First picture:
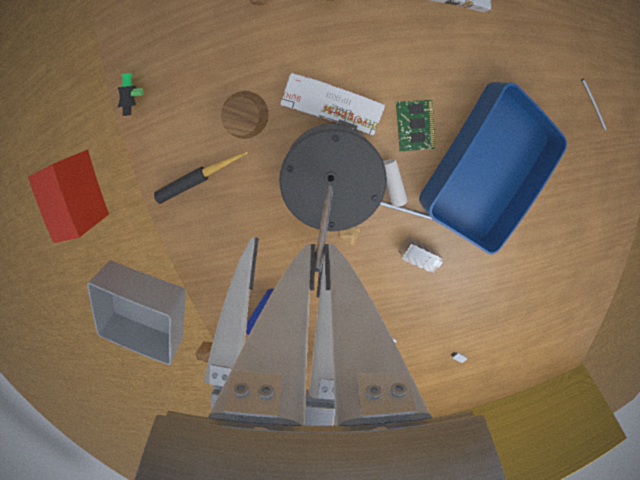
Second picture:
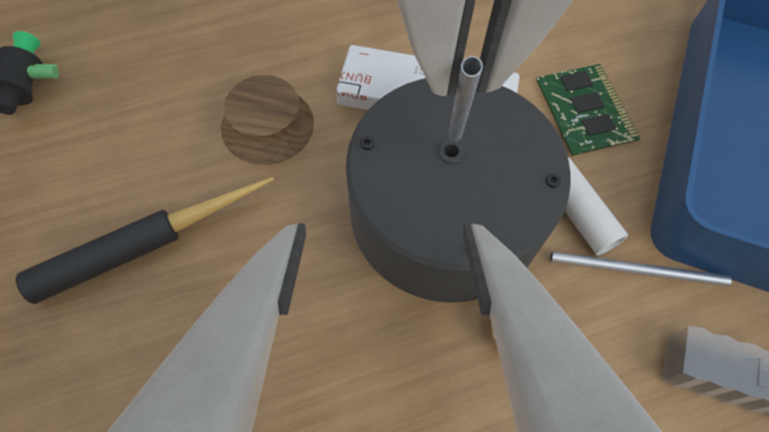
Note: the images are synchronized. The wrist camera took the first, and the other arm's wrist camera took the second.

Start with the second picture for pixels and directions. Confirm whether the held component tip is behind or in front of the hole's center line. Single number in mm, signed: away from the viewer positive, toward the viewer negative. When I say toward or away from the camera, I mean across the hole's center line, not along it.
-3.4

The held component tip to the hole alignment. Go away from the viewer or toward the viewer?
away

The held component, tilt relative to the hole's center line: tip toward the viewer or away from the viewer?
away

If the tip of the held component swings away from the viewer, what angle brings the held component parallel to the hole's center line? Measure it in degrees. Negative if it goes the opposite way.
-21
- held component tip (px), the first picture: (330, 188)
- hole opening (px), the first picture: (330, 178)
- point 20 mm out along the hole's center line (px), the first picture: (331, 185)
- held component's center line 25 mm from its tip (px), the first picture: (326, 209)
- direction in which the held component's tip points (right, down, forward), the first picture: [0.12, -0.74, 0.66]
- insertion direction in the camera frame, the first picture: [0.00, -0.47, 0.88]
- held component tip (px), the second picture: (455, 134)
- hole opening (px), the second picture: (451, 150)
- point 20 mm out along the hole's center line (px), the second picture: (457, 122)
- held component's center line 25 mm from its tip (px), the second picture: (459, 118)
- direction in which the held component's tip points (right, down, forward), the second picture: [0.07, 0.07, 0.99]
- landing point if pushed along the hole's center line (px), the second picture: (449, 157)
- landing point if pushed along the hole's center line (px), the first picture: (329, 181)

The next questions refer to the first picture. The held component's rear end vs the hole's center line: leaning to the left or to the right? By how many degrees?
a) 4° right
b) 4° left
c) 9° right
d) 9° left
d

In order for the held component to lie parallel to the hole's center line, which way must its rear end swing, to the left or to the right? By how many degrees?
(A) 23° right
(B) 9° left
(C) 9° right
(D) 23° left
C
